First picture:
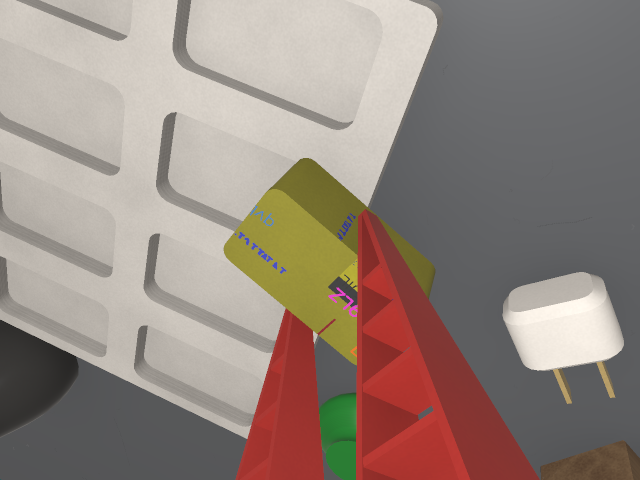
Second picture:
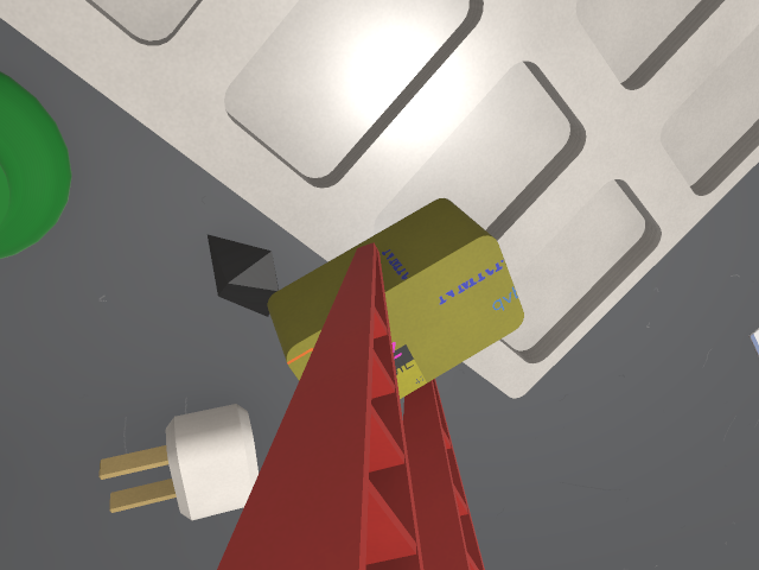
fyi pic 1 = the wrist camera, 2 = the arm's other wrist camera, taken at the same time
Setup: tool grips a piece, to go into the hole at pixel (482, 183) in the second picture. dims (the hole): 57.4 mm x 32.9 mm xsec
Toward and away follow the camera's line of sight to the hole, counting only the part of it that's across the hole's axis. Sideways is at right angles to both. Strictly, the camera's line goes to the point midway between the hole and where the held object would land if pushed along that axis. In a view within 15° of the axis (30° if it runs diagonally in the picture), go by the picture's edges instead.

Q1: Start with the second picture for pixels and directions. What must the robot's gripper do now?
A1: Twist the piece 20.5° anticlockwise, as seen from its rear end. Shift the piece 38.3 mm to the right. Then push it straight in.

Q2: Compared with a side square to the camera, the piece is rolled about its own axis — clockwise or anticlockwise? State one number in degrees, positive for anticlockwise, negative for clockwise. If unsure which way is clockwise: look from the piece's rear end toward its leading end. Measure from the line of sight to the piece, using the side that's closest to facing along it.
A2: -5.0

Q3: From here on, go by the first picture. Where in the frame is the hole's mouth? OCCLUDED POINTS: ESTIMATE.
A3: (238, 187)

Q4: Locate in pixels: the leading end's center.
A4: (344, 242)

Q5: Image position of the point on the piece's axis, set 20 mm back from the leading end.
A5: (324, 275)

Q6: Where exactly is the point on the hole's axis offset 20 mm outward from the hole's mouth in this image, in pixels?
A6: (208, 214)

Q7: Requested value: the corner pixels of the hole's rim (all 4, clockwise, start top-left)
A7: (165, 106), (335, 177), (306, 262), (154, 196)

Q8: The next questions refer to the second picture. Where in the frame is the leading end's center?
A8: (379, 288)

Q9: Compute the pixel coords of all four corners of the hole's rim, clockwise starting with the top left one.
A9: (526, 50), (593, 139), (445, 295), (364, 229)

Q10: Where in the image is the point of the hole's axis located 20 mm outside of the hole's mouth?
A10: (521, 211)

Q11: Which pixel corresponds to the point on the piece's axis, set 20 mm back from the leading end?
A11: (405, 327)

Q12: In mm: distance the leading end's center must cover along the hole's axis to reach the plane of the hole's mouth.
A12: 1.5 mm

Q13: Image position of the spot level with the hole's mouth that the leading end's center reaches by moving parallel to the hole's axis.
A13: (377, 286)

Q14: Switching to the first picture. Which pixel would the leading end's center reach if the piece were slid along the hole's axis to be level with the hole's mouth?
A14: (345, 240)

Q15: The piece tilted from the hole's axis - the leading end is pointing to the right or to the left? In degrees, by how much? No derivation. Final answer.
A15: Right, 0.2°
